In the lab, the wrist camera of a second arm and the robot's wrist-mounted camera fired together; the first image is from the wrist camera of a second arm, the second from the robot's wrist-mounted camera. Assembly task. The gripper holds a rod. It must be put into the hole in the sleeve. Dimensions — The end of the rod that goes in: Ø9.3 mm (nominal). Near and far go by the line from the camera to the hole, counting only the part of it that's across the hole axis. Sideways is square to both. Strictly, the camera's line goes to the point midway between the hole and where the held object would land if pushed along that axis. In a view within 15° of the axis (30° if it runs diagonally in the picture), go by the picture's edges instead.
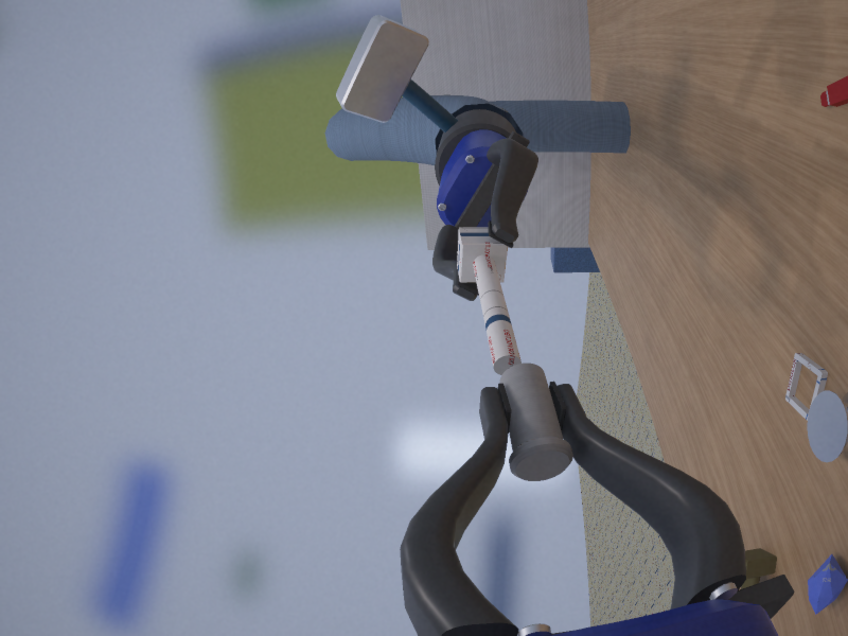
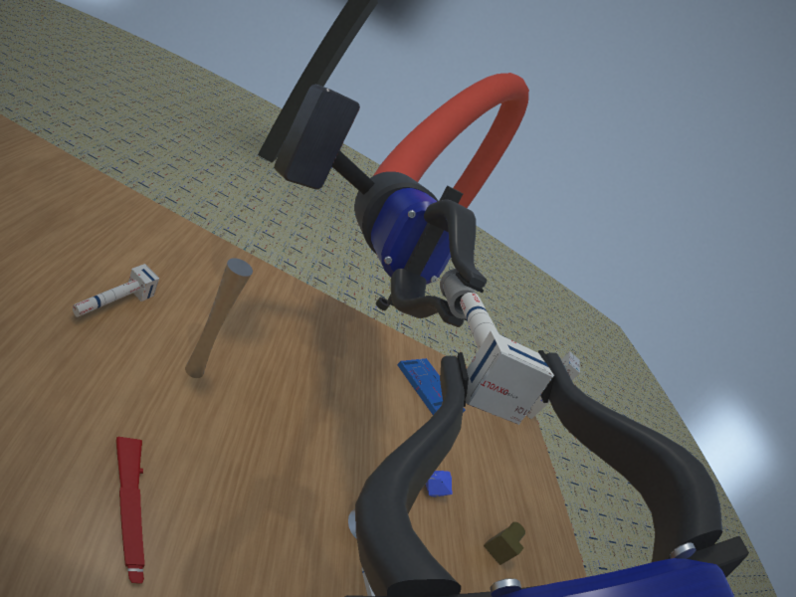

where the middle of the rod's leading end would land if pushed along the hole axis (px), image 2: (468, 297)
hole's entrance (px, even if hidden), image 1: (522, 379)
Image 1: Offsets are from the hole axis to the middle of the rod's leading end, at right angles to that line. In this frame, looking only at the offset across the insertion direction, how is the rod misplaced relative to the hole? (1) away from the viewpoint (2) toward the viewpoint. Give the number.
2
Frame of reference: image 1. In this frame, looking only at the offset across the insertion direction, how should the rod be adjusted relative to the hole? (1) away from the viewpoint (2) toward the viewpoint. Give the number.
1
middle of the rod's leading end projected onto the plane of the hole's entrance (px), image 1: (510, 379)
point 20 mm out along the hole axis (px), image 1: (512, 338)
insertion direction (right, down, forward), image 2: [-0.01, -0.33, 0.94]
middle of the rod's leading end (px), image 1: (507, 365)
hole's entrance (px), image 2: (464, 304)
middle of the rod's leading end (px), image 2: (470, 301)
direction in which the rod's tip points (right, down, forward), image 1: [0.02, 0.62, -0.78]
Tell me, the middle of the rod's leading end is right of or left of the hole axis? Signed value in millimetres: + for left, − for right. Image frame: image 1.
3.7
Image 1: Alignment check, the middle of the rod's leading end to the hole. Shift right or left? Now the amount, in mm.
right, 3.7 mm
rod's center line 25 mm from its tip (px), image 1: (496, 317)
